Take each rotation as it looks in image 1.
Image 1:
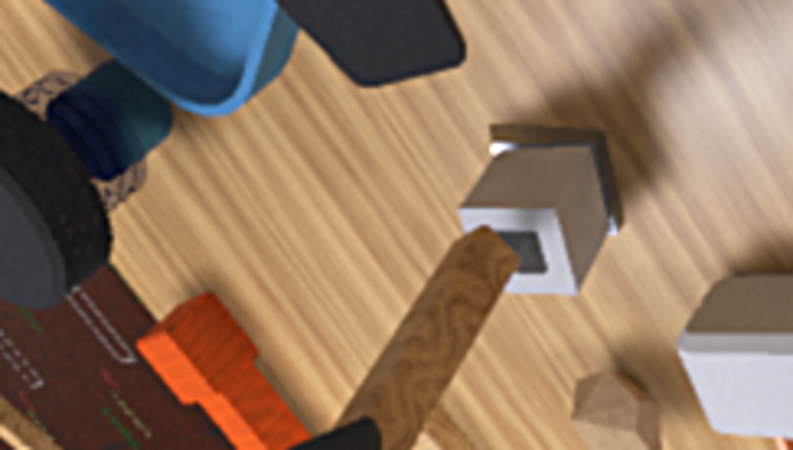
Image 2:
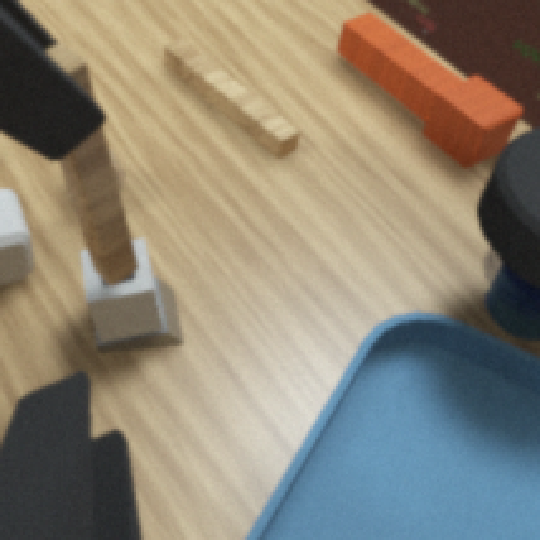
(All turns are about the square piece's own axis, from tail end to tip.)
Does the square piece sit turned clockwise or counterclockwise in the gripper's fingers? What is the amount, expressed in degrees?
19° counterclockwise

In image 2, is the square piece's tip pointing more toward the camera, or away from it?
Away
